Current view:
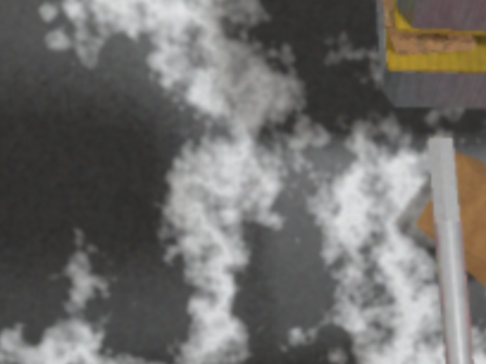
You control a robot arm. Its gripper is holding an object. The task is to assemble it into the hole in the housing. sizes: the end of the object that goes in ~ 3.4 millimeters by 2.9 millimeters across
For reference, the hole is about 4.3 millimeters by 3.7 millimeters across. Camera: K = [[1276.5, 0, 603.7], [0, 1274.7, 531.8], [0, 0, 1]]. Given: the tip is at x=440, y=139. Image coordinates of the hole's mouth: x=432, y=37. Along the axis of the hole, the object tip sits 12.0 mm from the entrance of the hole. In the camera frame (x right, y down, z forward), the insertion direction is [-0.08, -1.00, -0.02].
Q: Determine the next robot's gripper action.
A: It's lined up and straight, so guide it straight in.
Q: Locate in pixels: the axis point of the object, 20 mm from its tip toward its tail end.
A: x=454, y=307
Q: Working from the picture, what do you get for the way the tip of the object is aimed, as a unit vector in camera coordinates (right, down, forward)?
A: [-0.08, -1.00, -0.02]
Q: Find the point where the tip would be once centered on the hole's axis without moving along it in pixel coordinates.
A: x=440, y=139
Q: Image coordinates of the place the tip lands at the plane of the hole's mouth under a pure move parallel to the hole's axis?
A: x=432, y=37
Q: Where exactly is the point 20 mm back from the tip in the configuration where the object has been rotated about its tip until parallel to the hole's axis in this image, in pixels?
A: x=454, y=307
